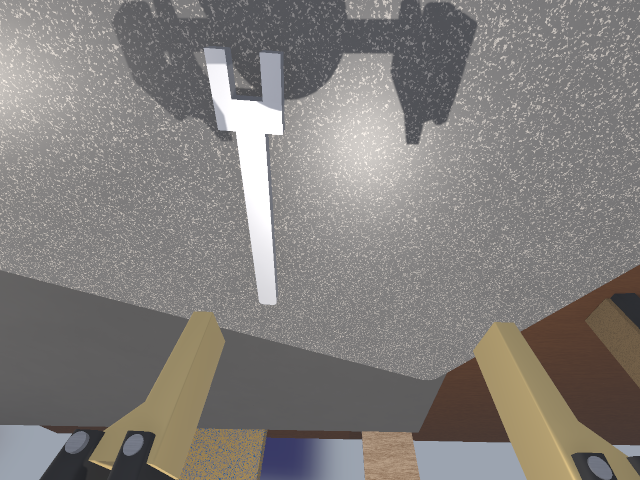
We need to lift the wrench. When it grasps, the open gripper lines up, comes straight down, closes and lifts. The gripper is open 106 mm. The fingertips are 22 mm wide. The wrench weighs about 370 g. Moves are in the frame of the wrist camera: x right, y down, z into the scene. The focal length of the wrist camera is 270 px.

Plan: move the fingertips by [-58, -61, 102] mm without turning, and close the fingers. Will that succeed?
Yes.
